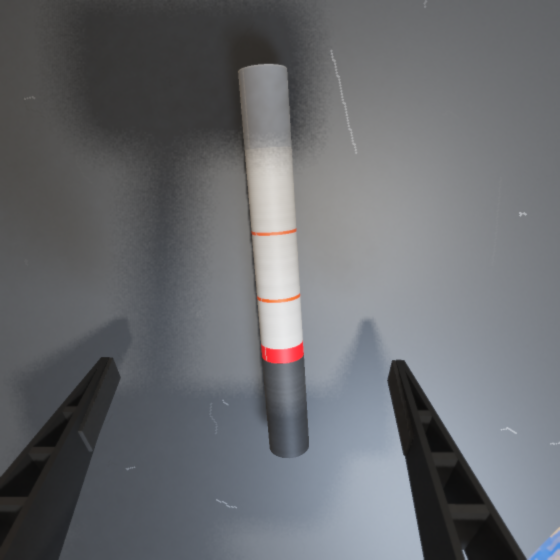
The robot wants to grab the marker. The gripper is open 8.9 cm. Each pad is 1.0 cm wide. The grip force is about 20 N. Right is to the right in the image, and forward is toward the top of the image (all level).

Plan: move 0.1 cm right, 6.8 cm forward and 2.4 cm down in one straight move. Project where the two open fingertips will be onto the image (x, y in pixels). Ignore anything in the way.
(130, 153) and (389, 153)

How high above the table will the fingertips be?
0.7 cm

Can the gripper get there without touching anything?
Yes
